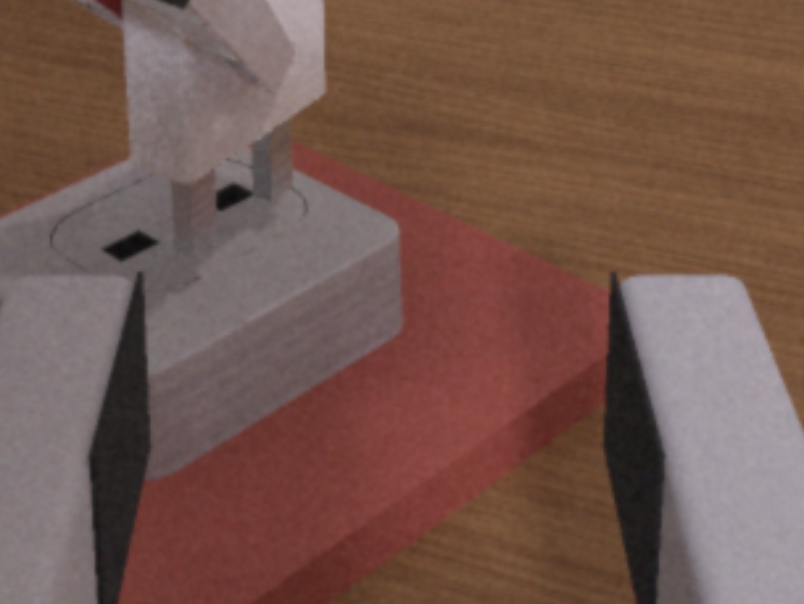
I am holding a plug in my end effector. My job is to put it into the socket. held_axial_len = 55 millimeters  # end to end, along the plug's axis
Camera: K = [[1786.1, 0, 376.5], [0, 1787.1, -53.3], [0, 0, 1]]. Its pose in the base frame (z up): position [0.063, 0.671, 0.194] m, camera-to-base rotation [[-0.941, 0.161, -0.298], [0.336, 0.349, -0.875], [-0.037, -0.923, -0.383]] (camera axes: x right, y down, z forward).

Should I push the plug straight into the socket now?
Not yet. Twist the plug 14° clockwise, as seen from its upper end. Shift the plug 10 mm to the left and 13 mm away from the viewer. Then guide it straight in.
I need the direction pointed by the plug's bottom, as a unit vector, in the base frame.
[0.04, 0.02, -1.00]
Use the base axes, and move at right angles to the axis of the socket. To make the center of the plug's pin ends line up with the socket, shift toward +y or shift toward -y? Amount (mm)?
-y, 14 mm
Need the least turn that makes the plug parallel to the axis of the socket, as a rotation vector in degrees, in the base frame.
[-1, 2, 0]
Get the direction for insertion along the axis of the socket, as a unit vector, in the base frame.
[0.00, 0.00, -1.00]
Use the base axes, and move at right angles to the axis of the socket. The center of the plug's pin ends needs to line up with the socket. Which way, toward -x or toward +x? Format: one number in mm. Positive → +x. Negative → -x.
7
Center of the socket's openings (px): (180, 220)
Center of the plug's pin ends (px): (235, 220)
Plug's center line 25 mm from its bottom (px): (230, 85)
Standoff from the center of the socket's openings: 7 mm
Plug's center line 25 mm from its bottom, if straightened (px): (225, 88)
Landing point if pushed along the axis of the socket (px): (238, 253)
